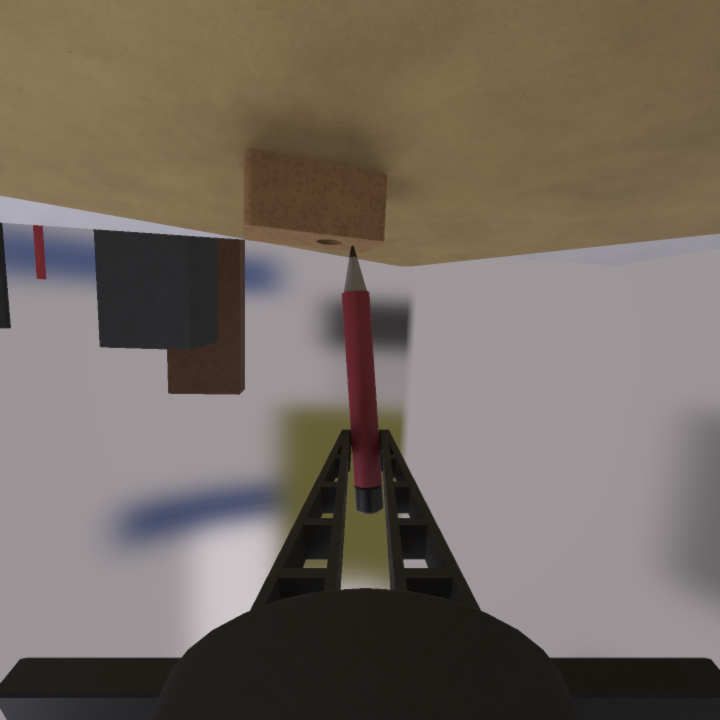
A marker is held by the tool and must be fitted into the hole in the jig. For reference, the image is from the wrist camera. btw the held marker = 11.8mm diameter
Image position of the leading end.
(352, 246)

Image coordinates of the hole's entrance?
(329, 242)

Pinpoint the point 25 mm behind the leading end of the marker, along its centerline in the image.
(356, 305)

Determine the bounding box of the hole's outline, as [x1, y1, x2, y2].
[316, 239, 342, 244]

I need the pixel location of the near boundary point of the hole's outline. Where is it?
(328, 239)

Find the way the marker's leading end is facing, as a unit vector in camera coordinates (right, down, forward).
[-0.07, -1.00, 0.00]

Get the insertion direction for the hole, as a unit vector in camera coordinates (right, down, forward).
[0.04, -0.99, -0.13]

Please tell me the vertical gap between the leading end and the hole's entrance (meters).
0.0062

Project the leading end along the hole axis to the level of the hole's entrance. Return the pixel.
(352, 231)

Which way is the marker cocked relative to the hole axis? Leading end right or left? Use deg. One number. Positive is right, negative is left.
-6

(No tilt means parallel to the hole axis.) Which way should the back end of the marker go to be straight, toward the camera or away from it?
Away from the camera, by 8°.

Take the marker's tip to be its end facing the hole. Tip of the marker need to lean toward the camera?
Yes

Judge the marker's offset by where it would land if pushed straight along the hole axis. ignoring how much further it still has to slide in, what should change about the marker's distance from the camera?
make it farther
